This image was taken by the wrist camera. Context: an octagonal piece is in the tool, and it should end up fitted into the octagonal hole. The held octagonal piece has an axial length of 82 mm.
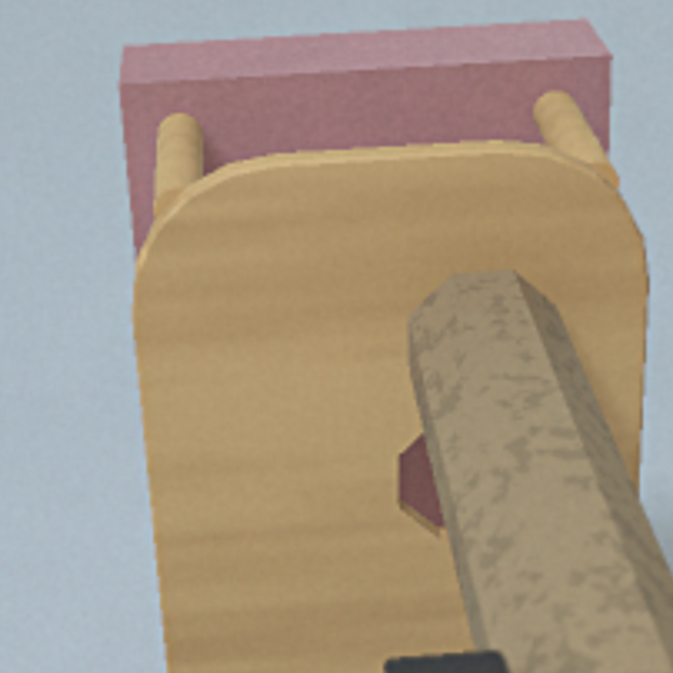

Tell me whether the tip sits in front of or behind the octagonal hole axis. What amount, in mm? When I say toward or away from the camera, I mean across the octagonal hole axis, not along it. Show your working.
Tip at (482, 339), octagonal hole at (471, 477)
Gap along the axis ≈ 1.1 mm
Pushed straight in, it lands at (480, 334)
Its miss has a component of 135.0 px toward the viewer
Scale that way ≈ 8.16 px/mm
Offset = 135.0 / 8.16 = 16.5 mm
Answer: In front, 16.5 mm
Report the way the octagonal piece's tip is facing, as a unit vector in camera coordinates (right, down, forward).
[-0.07, -0.43, 0.90]
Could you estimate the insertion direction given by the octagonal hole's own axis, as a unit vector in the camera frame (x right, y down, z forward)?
[-0.07, -0.43, 0.90]
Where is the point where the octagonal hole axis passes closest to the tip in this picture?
(473, 482)
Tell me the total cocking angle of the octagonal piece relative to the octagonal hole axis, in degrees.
0°
